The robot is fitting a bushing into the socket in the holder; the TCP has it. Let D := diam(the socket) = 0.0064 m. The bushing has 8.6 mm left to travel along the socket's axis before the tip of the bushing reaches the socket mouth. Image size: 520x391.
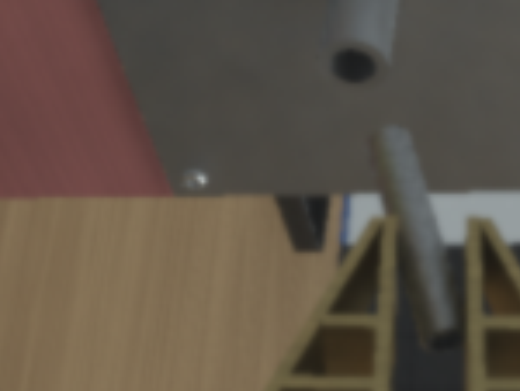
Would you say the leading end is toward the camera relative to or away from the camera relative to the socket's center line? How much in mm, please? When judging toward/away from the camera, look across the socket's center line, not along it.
Away, 4.7 mm
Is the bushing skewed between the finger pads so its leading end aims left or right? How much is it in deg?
Left, 15°
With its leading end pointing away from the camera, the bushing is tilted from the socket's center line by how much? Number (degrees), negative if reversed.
-1
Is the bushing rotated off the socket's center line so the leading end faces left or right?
Left
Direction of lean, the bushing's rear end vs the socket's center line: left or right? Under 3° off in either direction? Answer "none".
Right
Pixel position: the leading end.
(387, 141)
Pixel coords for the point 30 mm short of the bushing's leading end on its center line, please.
(444, 331)
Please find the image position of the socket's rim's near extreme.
(354, 49)
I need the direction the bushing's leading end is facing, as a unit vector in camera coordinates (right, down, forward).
[-0.24, -0.77, 0.59]
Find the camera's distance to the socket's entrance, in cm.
16.8 cm
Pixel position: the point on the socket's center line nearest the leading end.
(345, 111)
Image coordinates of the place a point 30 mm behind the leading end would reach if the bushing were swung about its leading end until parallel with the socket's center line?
(364, 328)
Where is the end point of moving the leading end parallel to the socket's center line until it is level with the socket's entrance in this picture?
(393, 95)
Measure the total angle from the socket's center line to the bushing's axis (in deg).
19°
